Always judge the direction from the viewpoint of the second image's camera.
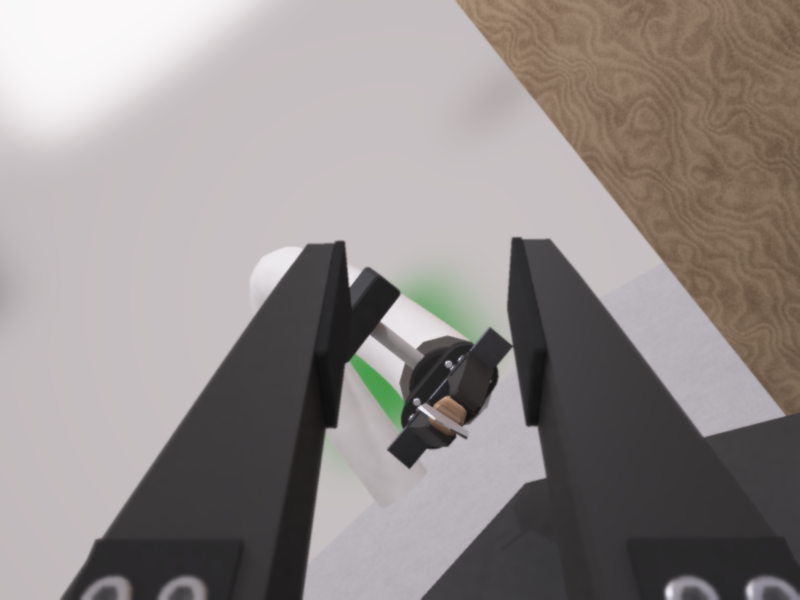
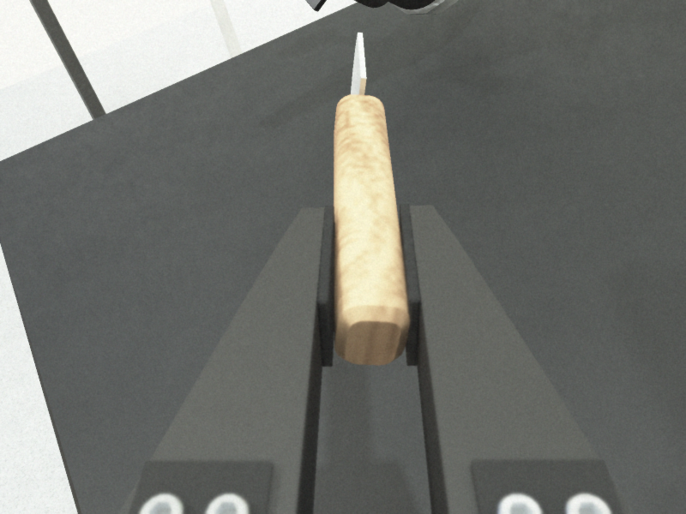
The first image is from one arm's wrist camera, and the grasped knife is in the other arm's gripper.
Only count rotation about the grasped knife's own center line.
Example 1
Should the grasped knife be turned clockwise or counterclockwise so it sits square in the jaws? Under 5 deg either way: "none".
counterclockwise
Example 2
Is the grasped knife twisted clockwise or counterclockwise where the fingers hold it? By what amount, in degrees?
clockwise, 8 deg
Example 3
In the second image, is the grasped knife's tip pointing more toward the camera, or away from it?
away
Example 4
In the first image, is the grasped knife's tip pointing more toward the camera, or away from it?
toward
